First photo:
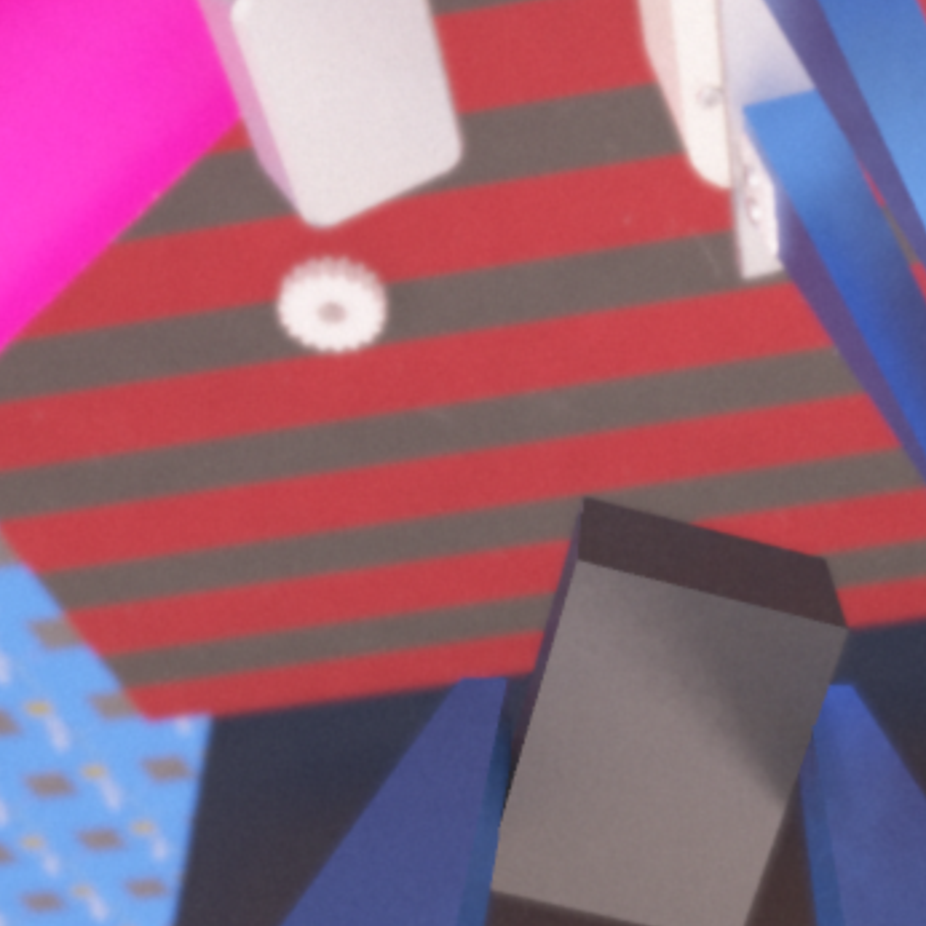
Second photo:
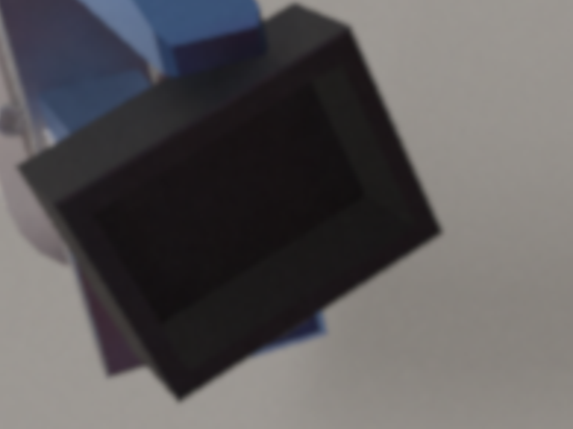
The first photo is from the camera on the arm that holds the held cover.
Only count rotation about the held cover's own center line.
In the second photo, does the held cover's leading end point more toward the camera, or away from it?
Toward
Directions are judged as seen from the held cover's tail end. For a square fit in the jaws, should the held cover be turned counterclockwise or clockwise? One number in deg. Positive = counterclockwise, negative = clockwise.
15
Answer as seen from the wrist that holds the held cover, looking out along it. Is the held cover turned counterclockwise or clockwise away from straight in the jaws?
Clockwise
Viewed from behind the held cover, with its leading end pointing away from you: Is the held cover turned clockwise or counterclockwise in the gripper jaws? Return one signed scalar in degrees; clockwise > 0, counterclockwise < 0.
15
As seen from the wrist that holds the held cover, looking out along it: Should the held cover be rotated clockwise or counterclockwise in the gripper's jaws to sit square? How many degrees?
Counterclockwise, 15 deg
